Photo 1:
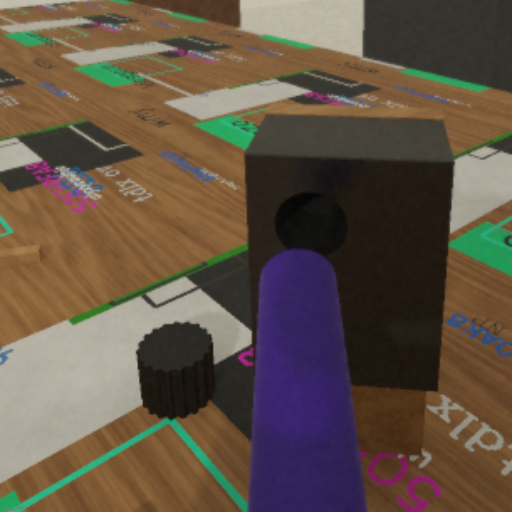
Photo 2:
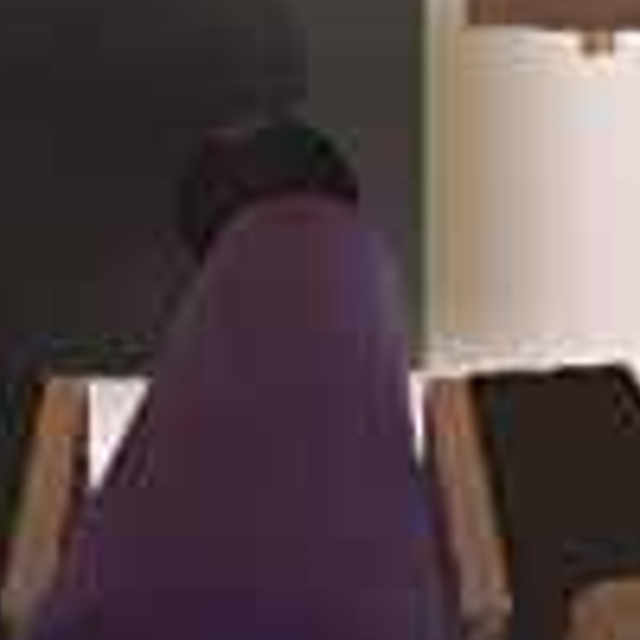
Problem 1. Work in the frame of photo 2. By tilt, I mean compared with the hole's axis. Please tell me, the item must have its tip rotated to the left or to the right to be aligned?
To the left.

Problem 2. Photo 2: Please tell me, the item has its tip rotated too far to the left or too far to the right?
Too far to the right.

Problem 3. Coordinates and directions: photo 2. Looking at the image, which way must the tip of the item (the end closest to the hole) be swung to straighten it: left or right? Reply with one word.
left

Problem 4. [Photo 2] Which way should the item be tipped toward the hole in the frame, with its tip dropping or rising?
rising

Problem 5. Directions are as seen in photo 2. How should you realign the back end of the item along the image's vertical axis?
Tilt it down

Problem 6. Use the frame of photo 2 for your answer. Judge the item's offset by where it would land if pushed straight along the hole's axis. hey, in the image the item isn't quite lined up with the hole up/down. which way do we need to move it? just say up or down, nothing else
up
